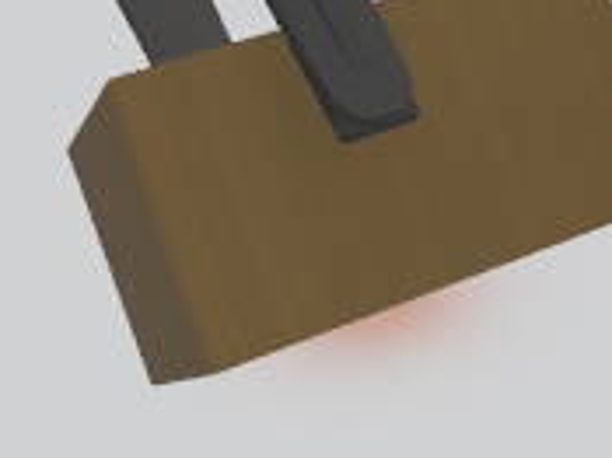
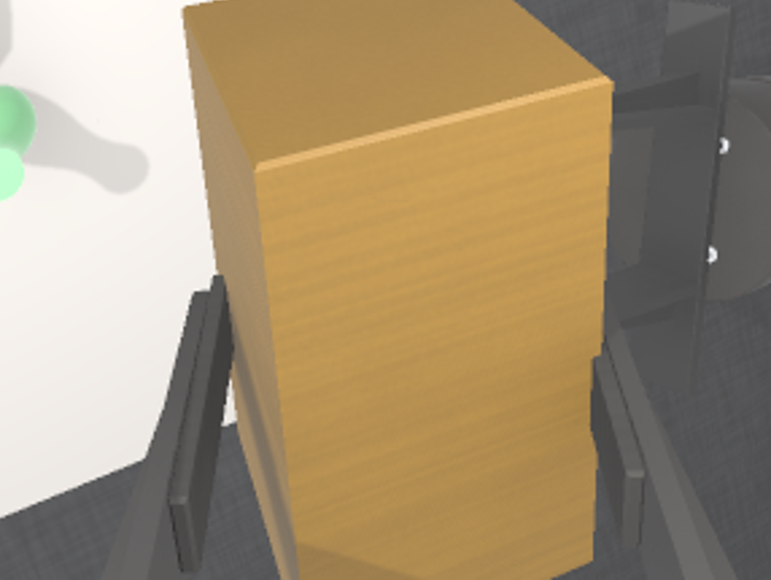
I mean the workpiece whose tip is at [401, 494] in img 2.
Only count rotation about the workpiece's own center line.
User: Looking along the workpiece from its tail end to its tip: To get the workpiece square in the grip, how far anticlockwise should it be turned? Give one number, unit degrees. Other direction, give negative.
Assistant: -19.4

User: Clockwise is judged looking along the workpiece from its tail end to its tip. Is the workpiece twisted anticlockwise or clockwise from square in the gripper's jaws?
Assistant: Anticlockwise

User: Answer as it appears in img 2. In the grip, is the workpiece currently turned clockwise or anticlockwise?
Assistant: Anticlockwise
